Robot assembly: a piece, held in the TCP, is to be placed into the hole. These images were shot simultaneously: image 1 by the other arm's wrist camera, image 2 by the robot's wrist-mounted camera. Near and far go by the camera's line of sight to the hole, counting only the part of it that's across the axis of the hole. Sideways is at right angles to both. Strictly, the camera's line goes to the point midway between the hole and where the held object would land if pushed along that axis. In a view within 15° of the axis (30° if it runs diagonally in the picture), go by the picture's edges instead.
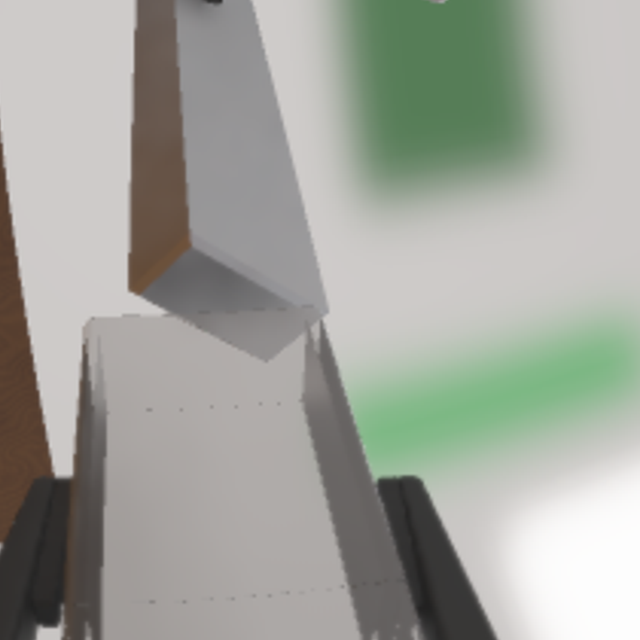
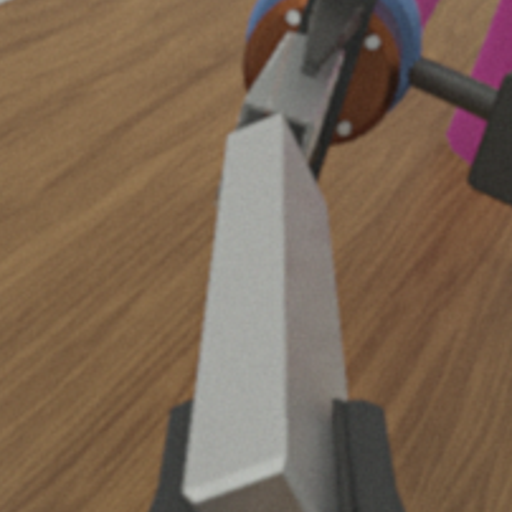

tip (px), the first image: [232, 308]
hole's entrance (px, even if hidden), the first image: [204, 365]
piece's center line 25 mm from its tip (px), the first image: [219, 204]
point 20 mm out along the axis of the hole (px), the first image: [195, 288]
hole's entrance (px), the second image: [262, 167]
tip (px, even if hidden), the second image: [278, 168]
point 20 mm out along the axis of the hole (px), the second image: [247, 200]
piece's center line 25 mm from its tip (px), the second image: [278, 216]
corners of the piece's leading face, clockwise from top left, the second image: [234, 135], [279, 116], [320, 201], [276, 218]
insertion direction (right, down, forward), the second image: [0.17, -0.29, 0.94]
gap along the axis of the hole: 0.79 cm
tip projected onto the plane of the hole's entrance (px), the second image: [283, 156]
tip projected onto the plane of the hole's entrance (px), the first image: [237, 340]
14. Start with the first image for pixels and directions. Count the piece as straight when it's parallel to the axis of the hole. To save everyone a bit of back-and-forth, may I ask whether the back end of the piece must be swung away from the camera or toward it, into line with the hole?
Away
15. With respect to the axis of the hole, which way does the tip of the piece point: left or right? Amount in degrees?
left, 2 degrees
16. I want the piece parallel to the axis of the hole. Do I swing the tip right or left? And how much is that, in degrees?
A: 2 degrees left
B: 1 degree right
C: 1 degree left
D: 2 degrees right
D
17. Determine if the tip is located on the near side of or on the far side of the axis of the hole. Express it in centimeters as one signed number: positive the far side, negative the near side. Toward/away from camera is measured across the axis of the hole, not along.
-0.38
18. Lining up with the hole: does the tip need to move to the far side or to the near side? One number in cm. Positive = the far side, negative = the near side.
0.38
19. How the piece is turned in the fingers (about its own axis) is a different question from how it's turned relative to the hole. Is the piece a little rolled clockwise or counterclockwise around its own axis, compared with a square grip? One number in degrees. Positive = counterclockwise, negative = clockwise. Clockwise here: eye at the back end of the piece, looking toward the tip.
24
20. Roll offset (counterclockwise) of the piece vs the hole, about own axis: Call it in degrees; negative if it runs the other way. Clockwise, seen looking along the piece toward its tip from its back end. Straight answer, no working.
40
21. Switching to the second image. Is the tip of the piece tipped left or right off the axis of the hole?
left
